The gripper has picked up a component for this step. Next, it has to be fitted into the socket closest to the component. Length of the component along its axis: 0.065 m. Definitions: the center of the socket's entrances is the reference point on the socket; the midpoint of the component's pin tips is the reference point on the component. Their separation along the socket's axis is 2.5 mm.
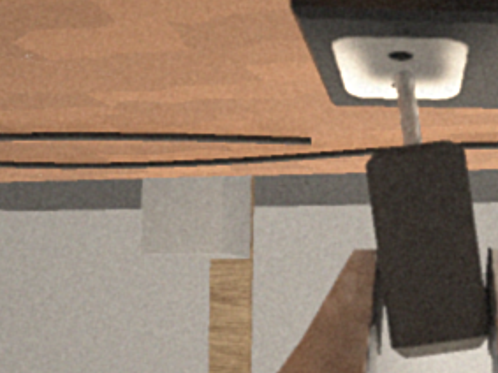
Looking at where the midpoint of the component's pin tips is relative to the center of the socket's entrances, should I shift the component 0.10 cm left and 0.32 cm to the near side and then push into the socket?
Not yet. Tilt the component's rear end 8.3 degrees left, pivoting on its leading end. Twist it 2.5 degrees clockwise, as seen from its rear end. Then make that move, and push it straight in.

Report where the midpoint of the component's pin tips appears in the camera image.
(405, 87)

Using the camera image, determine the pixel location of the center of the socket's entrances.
(401, 72)

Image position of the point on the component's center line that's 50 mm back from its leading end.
(434, 288)

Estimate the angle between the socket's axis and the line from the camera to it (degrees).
69.1 degrees

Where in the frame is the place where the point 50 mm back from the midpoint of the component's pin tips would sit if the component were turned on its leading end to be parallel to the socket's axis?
(404, 290)

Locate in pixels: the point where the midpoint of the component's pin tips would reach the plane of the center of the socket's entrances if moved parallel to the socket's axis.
(405, 77)
